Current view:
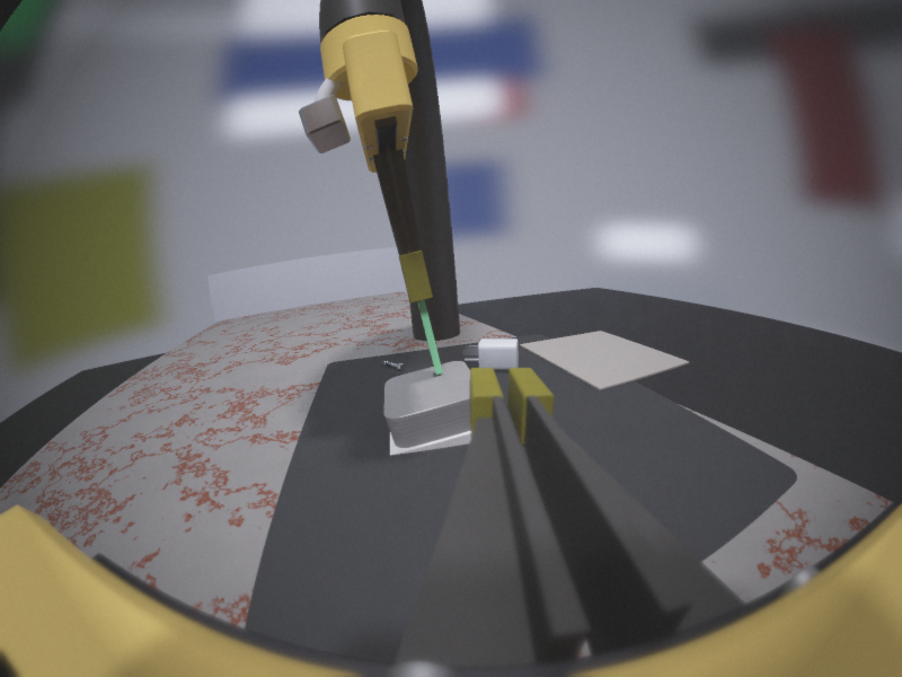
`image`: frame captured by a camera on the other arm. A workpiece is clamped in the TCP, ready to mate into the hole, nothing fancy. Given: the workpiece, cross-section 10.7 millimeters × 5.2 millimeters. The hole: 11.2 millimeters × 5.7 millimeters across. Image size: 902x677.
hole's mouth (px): (436, 374)
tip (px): (439, 372)
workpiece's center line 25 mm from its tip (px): (431, 342)
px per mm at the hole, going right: 1.3
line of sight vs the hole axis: 69 deg
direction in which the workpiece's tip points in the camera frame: [0.23, 0.96, 0.17]
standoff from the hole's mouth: 0.7 mm
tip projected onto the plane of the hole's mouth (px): (439, 373)
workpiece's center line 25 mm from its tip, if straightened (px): (431, 343)
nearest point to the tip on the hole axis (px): (436, 373)
